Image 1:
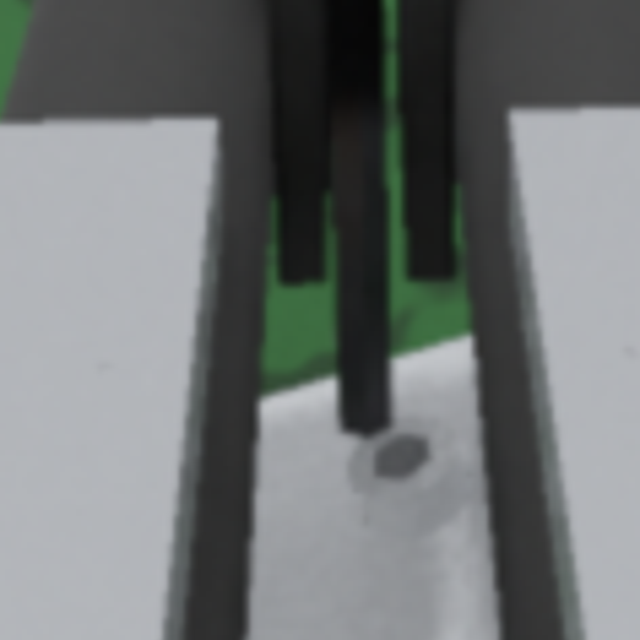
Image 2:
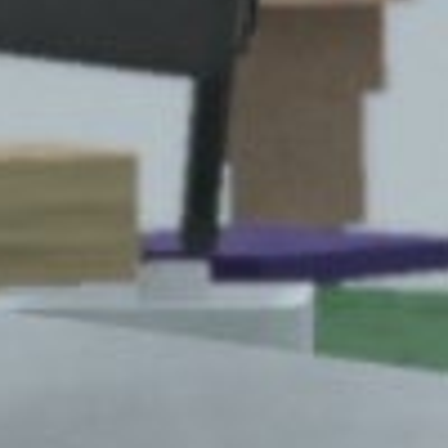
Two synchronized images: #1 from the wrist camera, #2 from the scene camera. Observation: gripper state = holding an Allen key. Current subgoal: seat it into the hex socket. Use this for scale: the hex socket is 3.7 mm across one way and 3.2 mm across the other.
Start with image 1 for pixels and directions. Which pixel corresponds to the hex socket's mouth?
[401, 456]
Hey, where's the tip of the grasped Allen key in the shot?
[364, 424]
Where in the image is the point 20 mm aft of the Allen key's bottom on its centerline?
[358, 99]
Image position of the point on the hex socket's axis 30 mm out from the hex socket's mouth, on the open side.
[223, 20]
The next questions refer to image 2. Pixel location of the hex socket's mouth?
[172, 264]
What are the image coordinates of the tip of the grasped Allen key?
[197, 249]
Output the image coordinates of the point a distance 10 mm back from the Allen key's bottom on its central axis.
[207, 138]
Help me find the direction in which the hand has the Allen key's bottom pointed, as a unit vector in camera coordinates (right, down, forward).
[-0.09, 0.86, 0.49]
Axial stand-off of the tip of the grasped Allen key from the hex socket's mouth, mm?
1.2 mm
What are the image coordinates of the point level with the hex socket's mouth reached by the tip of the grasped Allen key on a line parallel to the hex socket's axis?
[197, 263]
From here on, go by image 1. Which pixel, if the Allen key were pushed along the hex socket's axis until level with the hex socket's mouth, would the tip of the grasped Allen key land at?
[371, 439]
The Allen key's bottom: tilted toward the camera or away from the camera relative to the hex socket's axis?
toward
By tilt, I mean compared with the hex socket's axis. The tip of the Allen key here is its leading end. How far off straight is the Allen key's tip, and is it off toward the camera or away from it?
4°, toward the camera
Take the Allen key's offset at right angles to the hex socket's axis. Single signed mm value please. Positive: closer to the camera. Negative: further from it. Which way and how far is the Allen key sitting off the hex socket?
-2.3
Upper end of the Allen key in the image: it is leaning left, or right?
right
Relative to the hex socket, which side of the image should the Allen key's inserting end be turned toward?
Right
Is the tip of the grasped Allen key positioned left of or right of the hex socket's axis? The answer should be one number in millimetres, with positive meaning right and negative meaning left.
-1.2
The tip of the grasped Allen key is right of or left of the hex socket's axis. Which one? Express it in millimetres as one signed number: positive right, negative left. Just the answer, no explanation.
-1.2
